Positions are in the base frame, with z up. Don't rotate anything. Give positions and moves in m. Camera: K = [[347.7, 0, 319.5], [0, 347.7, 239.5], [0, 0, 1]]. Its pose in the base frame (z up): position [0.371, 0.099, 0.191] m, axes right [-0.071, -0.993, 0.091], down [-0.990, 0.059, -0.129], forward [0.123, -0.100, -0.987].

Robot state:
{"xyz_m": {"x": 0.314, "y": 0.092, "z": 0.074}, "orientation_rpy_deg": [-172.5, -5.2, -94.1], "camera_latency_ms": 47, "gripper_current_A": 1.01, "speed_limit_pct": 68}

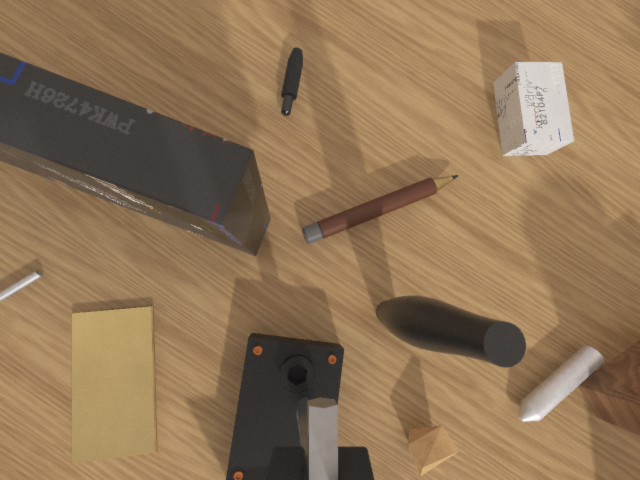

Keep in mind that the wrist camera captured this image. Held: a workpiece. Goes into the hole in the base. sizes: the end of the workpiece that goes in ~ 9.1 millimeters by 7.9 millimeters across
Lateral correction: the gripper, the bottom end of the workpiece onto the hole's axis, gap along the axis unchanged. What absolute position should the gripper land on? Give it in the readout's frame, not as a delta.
{"x": 0.327, "y": 0.094, "z": 0.074}
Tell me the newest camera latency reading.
47 ms
